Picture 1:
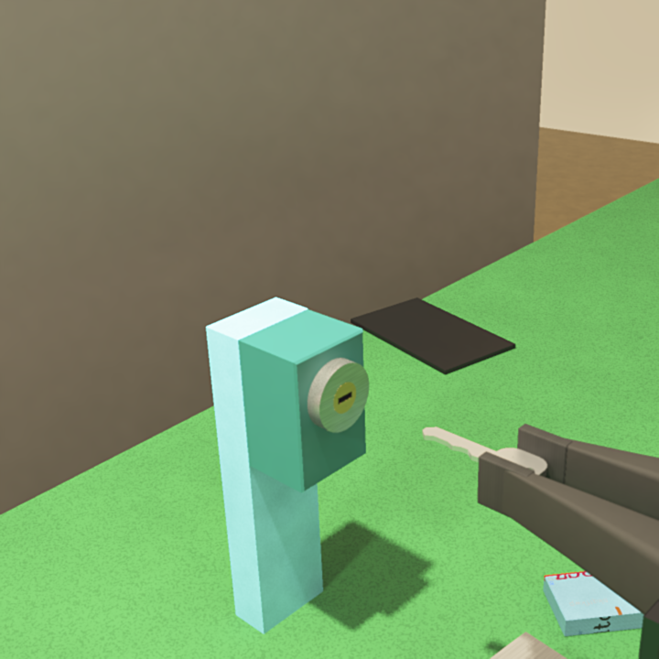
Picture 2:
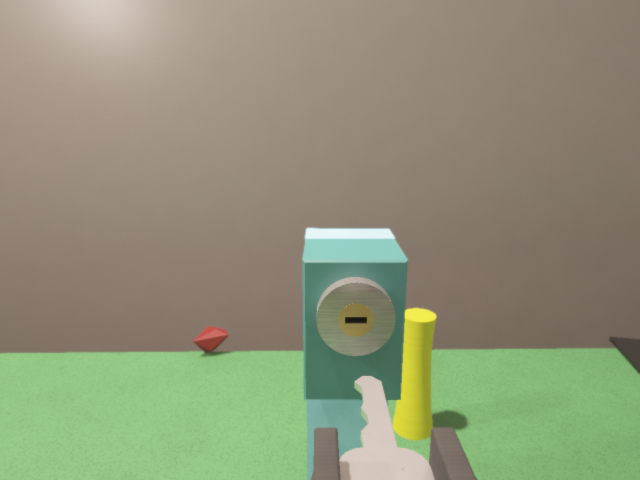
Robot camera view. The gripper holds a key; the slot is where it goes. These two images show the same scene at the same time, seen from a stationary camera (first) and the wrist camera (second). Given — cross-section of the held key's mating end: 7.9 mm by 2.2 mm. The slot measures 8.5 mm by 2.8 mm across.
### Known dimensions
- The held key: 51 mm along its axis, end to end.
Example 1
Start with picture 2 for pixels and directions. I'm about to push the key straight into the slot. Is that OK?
Yes. It's lined up and straight, so slide it straight in.
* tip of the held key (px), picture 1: [424, 431]
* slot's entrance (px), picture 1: [344, 397]
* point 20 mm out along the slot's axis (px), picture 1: [381, 413]
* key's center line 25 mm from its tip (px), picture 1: [477, 453]
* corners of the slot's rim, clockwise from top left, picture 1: [337, 398], [351, 391], [351, 396], [338, 404]
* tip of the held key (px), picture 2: [366, 379]
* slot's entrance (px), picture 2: [356, 320]
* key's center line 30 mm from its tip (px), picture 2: [379, 449]
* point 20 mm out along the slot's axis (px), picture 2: [360, 344]
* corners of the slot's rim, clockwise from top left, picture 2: [345, 316], [367, 316], [366, 323], [344, 323]
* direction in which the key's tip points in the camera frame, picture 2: [0.00, -0.24, 0.97]
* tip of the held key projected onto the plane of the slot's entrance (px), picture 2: [356, 319]
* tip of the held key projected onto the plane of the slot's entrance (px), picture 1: [345, 397]
